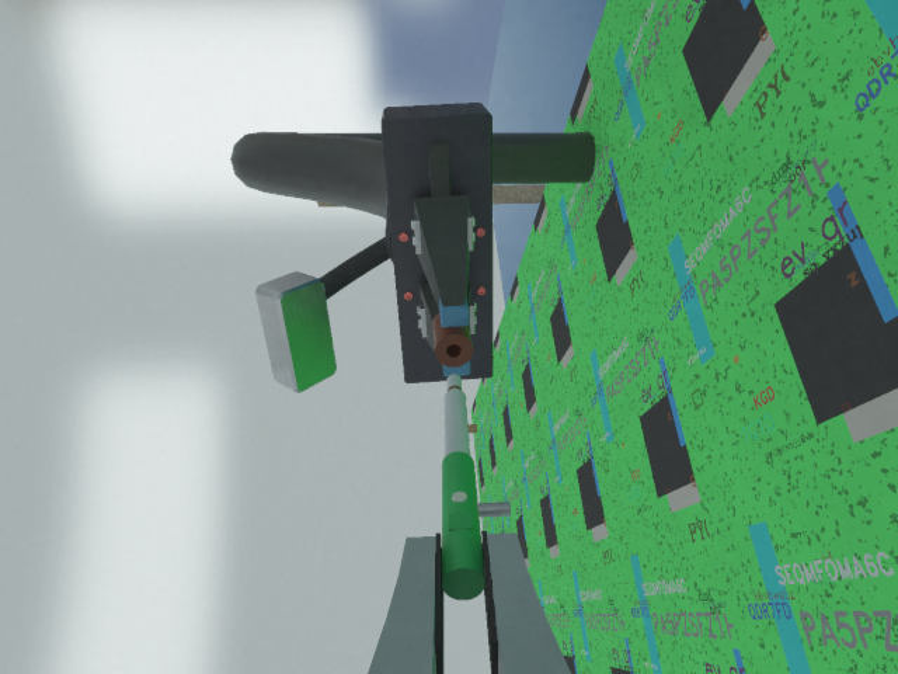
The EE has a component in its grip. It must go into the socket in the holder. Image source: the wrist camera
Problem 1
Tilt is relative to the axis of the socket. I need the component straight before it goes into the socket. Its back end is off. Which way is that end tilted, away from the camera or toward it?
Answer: Toward the camera.
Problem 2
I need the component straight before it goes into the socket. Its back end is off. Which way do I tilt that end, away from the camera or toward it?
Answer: Away from the camera.
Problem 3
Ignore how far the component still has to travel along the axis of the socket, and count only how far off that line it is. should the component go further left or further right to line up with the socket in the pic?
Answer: further right
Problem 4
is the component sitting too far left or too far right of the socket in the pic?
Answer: too far left
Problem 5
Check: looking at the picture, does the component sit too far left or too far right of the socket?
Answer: Too far left
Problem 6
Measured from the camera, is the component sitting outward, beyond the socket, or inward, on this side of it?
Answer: Outward
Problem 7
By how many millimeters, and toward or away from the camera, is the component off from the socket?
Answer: 2.7 mm away from the camera.
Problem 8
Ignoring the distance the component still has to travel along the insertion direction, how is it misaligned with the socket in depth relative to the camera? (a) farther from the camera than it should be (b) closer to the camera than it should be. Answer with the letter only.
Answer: a
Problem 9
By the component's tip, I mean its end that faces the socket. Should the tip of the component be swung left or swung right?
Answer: It should be swung left.
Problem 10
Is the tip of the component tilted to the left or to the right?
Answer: The tip is tilted to the right.
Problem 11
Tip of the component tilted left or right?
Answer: Right
